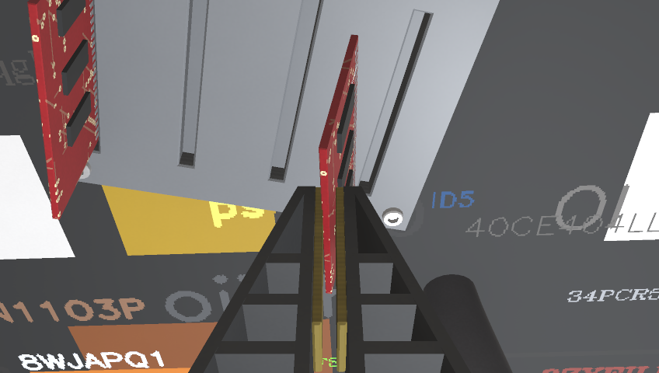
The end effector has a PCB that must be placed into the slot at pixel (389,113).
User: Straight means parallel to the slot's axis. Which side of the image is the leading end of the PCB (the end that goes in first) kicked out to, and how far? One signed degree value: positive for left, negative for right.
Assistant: -13.0°

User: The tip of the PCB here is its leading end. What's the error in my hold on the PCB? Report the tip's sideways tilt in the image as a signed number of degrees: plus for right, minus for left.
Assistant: 13.0°

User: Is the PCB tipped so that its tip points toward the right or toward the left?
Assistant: Its tip points toward the right.

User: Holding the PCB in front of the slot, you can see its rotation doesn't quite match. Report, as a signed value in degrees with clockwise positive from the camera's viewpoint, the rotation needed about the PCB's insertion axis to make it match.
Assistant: +12.0 degrees

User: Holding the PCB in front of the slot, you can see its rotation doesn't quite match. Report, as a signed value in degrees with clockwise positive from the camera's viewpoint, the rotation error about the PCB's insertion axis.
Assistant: -12.0 degrees

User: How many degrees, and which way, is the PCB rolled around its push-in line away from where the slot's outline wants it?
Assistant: 12.0° counterclockwise.

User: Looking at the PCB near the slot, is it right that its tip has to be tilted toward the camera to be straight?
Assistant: No

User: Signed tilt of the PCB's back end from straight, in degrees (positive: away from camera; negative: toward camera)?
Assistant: +9.5°

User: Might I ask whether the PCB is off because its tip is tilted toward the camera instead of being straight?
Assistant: Yes

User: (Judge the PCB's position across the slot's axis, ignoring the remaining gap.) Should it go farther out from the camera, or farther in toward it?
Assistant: Farther out from the camera, 2 mm.

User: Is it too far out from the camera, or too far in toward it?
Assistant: Too far in toward the camera, 2 mm.

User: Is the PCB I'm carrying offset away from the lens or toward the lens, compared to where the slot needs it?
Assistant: It's offset toward the lens.

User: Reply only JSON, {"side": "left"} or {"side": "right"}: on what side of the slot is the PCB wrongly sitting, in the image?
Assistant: {"side": "left"}

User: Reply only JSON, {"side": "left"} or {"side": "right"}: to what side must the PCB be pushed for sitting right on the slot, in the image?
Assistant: {"side": "right"}
